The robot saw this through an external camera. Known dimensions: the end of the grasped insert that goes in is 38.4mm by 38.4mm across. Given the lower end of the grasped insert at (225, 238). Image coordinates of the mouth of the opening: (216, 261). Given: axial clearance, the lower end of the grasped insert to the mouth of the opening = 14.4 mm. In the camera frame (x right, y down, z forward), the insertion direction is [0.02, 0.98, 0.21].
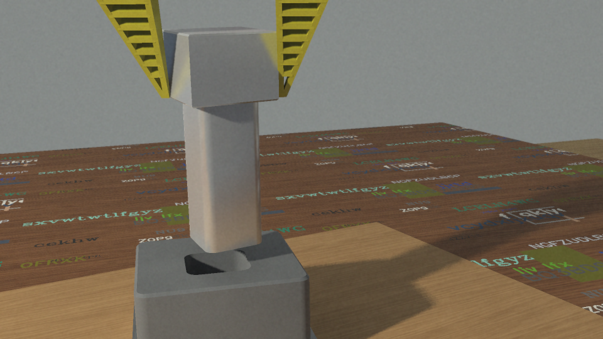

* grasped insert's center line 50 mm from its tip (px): (222, 164)
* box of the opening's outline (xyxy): [183, 249, 252, 276]
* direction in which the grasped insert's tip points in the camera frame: [0.01, 0.96, 0.27]
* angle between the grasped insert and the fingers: 25°
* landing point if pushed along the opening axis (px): (226, 259)
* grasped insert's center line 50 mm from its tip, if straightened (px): (222, 162)
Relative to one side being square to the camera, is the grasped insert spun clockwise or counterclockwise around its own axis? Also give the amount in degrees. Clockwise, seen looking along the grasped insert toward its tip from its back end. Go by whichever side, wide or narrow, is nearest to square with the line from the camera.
counterclockwise, 21°
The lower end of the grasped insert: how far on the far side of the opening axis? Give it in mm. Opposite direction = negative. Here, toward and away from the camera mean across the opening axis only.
3
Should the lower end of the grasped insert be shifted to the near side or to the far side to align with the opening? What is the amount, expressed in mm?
near side, 3 mm
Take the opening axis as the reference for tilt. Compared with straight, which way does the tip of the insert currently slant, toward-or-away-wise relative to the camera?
Away from the camera
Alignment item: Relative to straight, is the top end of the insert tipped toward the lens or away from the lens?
The top end is tipped 4° toward the lens.
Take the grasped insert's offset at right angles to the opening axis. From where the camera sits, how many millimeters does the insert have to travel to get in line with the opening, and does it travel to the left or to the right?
6 mm, to the left
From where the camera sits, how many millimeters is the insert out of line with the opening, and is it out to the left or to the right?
6 mm, to the right
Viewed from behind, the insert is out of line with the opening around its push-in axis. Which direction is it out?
Counterclockwise
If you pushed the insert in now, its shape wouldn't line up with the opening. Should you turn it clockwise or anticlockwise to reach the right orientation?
Turn it clockwise.
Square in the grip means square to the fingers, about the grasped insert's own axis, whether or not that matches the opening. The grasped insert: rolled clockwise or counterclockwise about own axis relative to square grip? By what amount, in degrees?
counterclockwise, 28°
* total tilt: 4°
